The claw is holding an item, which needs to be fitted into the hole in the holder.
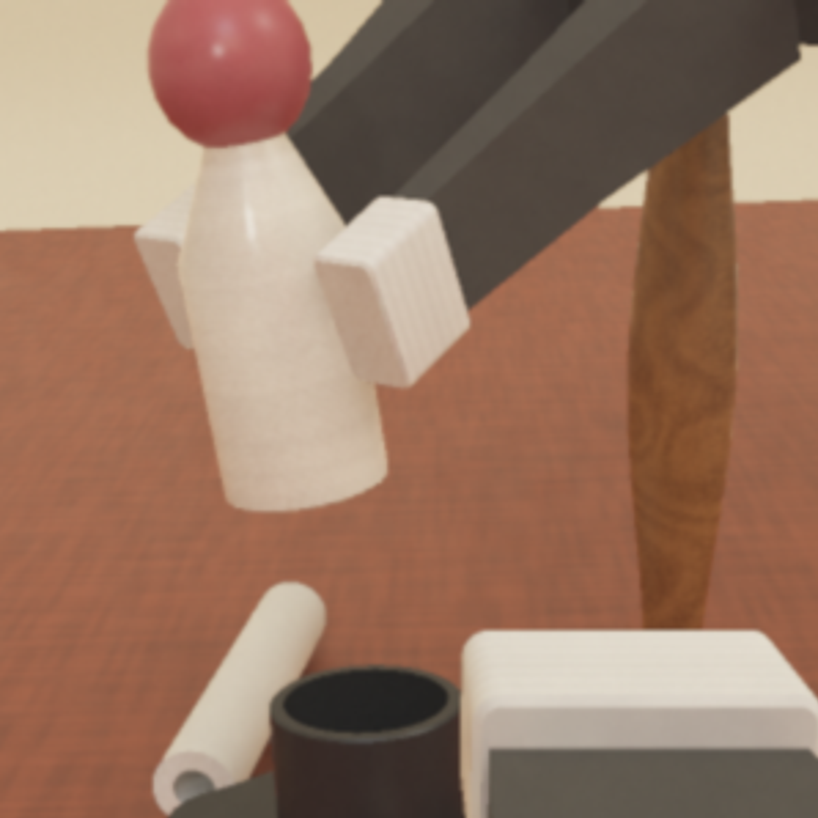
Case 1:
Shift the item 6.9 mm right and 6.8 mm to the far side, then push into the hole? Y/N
No. Tilt the item's tail end 7° right, pivoting on its bottom. Then make that move, and guide it straight in.

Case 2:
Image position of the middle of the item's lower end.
(307, 485)

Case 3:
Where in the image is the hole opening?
(365, 699)

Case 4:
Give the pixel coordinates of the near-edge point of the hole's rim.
(368, 733)

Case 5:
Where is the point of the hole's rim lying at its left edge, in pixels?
(283, 704)

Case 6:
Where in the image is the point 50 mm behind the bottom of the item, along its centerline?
(237, 107)

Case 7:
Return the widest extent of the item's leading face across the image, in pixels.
157 px

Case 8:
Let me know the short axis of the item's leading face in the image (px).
46 px

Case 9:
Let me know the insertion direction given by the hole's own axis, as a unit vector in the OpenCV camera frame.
[0.04, 0.89, 0.45]

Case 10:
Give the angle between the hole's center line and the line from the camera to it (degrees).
67°

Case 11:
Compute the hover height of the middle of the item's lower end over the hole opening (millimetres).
36.0 mm

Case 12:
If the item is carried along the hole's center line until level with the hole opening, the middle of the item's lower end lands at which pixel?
(321, 719)
